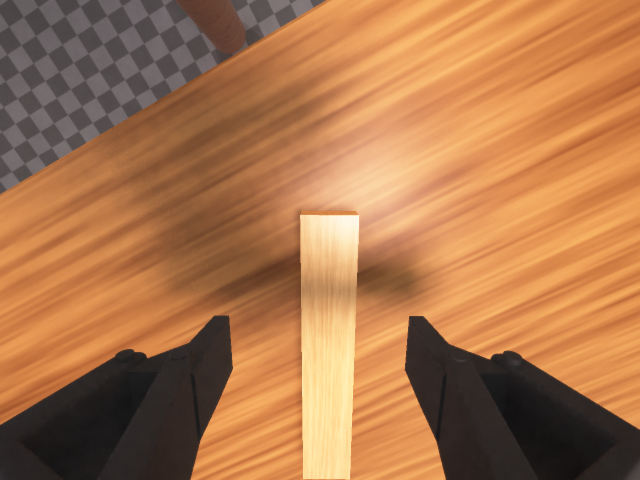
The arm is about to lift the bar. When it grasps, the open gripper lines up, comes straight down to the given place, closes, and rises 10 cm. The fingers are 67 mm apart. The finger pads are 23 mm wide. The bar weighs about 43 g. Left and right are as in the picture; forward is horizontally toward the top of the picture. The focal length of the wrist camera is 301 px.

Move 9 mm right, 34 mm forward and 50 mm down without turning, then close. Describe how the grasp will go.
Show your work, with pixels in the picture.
Open fingertips: (272, 229) and (401, 230)
Their height above the table: 7 mm
Way in: clear.
The fingers overlap it by 8 mm from their tips.
Width at the pads: 28 mm
Once gripped, the pads press on it head-on.
Weight: about 43 g
Center of mass: (327, 354), 73 mm horizontally from the middle of where it's gripped
The pads can hold that.
Answer: It's held firmly, and lifts cleanly.
